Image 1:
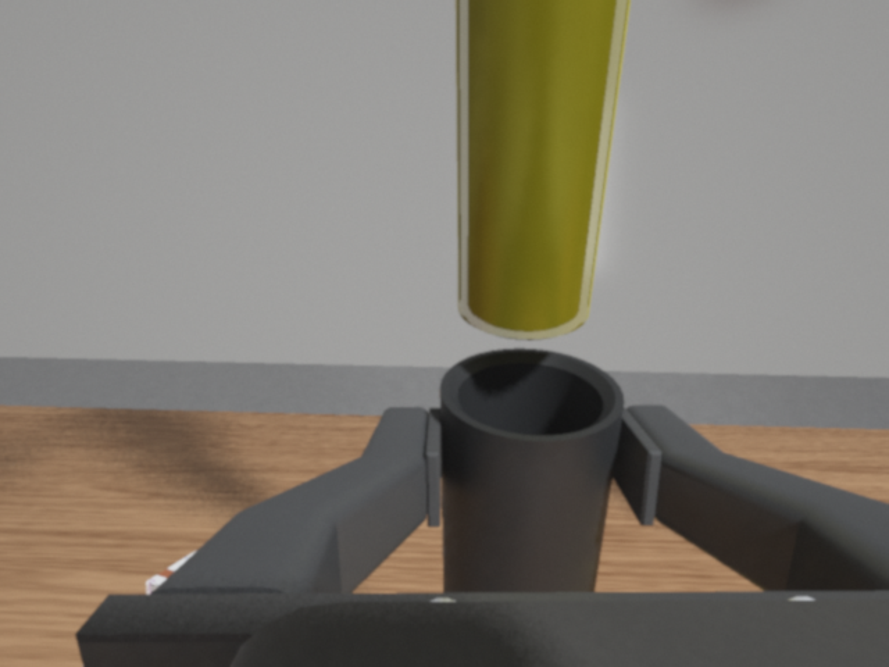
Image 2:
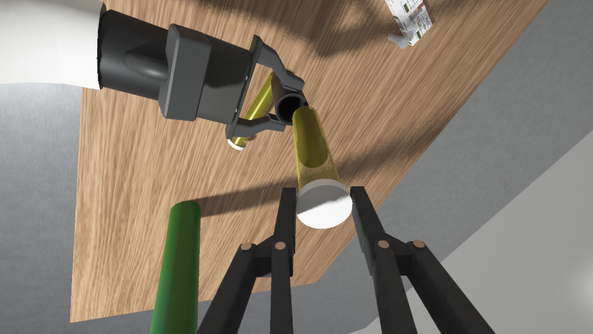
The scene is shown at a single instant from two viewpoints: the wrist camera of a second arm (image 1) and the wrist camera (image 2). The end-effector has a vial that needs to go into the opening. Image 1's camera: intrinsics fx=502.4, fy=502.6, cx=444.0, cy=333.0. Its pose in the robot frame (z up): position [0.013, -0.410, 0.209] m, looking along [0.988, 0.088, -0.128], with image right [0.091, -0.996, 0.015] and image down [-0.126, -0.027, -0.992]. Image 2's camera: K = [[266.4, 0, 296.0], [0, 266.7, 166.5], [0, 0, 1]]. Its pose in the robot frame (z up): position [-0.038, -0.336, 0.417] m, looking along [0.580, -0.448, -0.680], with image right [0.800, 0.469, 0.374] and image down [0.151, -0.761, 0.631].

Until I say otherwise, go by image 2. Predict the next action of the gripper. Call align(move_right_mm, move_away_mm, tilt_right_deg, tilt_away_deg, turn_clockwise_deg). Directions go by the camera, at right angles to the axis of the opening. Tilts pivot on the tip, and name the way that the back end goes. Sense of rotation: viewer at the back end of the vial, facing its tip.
align(-10.4, -8.8, 4, 4, 0)
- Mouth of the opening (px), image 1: [529, 387]
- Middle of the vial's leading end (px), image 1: [522, 311]
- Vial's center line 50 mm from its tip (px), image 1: [538, 45]
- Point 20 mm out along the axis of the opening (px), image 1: [535, 292]
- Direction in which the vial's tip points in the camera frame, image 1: [0.02, 0.87, 0.49]
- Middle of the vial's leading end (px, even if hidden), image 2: [305, 118]
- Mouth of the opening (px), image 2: [292, 110]
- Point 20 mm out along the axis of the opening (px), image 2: [294, 118]
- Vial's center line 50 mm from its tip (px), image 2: [310, 139]
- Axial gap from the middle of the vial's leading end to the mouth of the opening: 11.0 mm
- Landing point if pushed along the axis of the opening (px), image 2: [303, 114]
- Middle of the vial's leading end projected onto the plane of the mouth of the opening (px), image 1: [519, 356]
